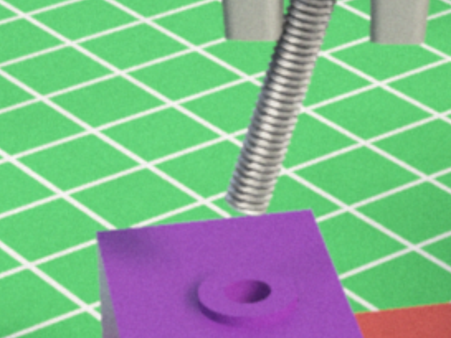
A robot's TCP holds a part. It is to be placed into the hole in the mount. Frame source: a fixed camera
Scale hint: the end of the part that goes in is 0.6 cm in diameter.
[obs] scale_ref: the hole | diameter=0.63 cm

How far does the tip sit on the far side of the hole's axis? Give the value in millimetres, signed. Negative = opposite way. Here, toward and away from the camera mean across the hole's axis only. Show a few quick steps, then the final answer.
Tip at x=245, y=205, hole at x=247, y=291
Gap along the axis ≈ 12.8 mm
Pushed straight in, it lands at x=247, y=291
Its miss has a component of 0.0 px to the far side
Scale that way ≈ 3.83 px/mm
Offset = 0.0 / 3.83 = 0.0 mm
Answer: 0.0
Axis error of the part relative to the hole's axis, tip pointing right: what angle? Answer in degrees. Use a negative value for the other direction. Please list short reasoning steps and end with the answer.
Tip at x=245, y=205
20 mm back along its center line: x=290, y=68
If it were straight, that would be at x=240, y=65
The difference has a component of 49.5 px right
At about 7.9 px/mm, that's 49.5 / 7.9 = 6.3 mm
Its rear end leans asin(6.3 / 20) = 18° that way, so its tip points left
Answer: -18
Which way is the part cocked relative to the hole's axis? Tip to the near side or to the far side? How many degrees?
Near side, 2°
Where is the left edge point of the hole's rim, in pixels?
x=223, y=292
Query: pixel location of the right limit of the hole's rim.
x=271, y=290
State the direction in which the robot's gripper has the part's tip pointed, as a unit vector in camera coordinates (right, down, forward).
[-0.30, 0.89, 0.34]
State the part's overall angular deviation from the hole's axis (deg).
18°
